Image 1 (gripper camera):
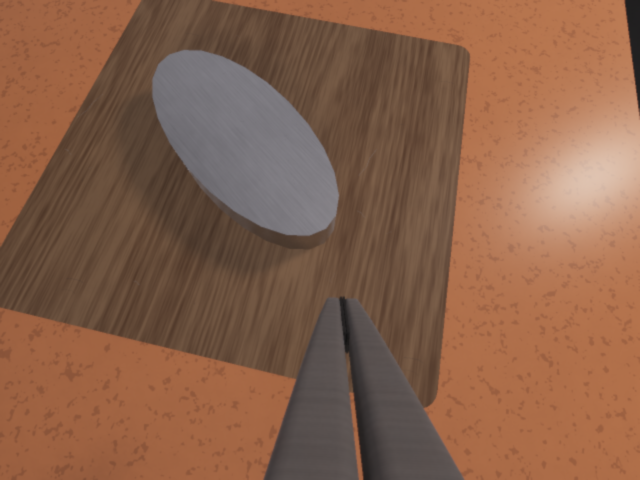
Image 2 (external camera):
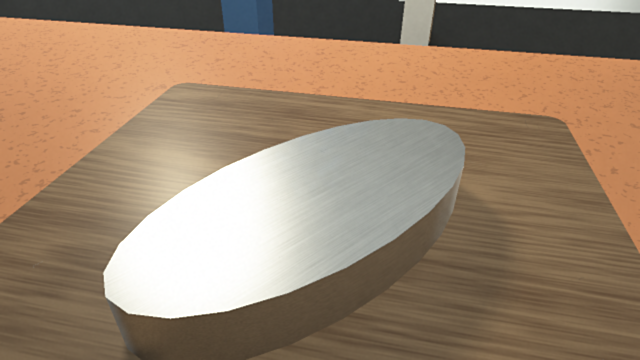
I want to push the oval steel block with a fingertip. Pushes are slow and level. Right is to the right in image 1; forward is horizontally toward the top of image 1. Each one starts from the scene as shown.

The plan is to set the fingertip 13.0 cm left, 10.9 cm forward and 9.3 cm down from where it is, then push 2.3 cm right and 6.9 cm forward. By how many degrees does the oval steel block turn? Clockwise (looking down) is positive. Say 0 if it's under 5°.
22

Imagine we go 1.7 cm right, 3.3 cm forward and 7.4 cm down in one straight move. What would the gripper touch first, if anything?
Nothing

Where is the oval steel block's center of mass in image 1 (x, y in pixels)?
(244, 145)
